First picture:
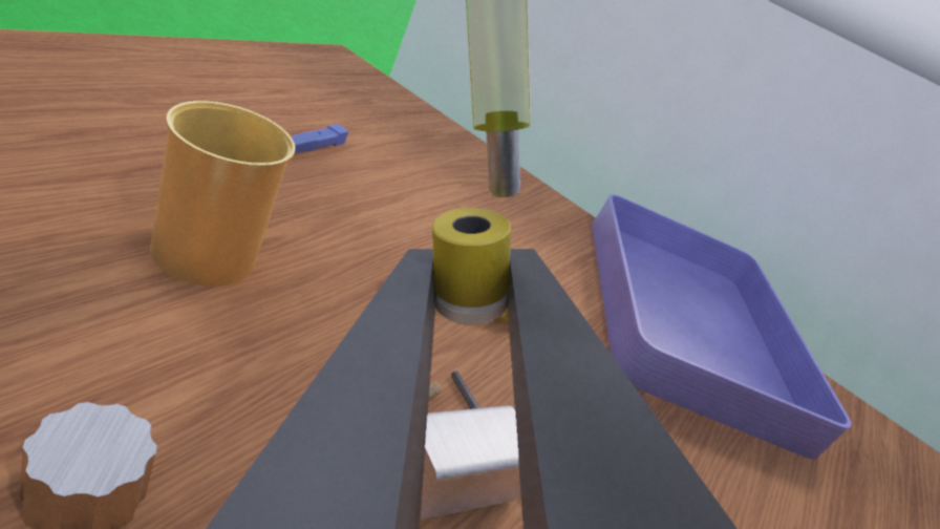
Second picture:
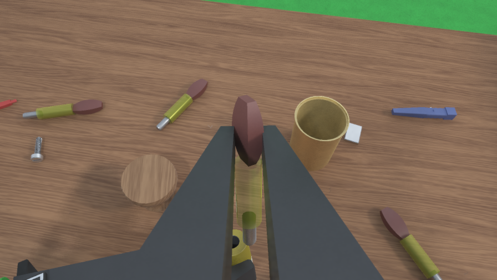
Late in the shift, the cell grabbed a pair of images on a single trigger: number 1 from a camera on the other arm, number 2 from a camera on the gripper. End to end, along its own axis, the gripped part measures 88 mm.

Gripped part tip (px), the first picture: [504, 193]
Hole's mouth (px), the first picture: [471, 224]
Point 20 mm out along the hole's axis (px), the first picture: [471, 143]
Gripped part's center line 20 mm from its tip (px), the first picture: [501, 110]
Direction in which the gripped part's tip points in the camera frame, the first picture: [0.06, 0.93, 0.37]
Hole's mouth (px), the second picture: [231, 241]
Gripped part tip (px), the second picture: [249, 241]
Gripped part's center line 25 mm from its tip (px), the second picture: [248, 207]
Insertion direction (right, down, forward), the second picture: [0.14, 0.78, 0.61]
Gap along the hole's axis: 4 mm
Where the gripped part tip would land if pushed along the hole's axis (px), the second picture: [250, 245]
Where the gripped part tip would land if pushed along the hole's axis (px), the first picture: [504, 208]
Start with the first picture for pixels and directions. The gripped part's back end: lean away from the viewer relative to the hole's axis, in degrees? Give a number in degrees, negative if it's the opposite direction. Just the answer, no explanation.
10
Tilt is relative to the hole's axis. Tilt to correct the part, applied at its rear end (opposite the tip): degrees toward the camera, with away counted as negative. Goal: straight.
10°
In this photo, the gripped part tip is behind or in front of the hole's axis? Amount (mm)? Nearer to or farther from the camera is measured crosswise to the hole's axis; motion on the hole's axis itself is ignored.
9 mm behind
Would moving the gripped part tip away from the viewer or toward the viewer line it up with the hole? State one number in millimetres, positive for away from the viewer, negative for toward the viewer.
-9
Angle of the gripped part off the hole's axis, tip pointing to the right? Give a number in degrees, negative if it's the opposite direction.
4
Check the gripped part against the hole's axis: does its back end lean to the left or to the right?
Left
